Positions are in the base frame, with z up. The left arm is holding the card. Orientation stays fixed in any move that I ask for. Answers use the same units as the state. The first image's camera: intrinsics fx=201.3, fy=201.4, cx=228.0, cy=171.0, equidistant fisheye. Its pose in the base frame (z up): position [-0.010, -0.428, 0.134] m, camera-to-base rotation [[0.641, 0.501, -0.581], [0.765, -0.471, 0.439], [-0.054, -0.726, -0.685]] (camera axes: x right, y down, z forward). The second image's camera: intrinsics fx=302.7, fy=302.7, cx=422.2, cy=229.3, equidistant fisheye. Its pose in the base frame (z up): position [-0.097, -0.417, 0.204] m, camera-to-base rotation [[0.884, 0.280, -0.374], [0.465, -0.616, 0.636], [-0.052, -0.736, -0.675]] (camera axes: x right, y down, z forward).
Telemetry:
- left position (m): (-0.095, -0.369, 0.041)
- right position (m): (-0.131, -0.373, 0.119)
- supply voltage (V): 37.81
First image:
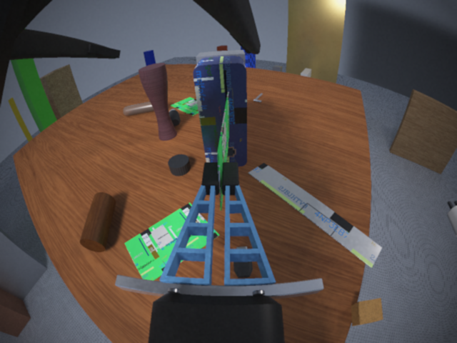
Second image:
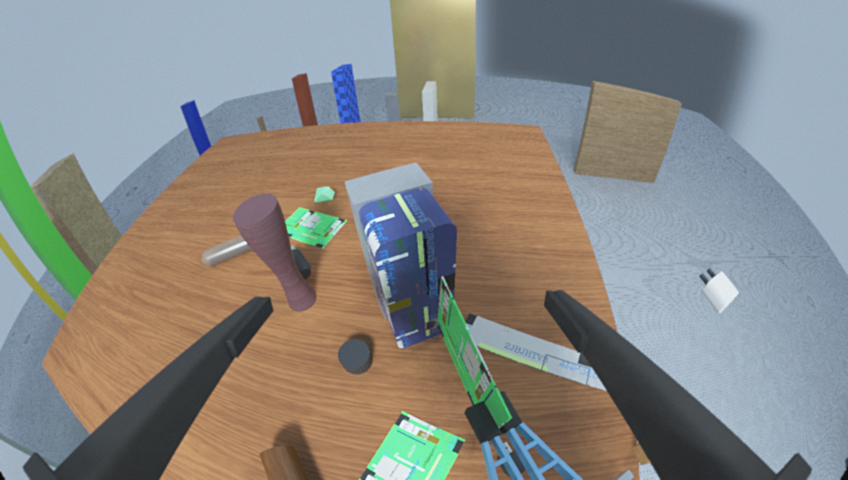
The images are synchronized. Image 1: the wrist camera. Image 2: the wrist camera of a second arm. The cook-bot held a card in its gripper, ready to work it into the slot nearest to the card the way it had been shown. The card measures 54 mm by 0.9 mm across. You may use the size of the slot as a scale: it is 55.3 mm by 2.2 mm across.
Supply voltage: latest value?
37.81 V

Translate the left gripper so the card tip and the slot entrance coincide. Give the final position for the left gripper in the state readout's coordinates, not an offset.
(-0.108, -0.360, 0.056)
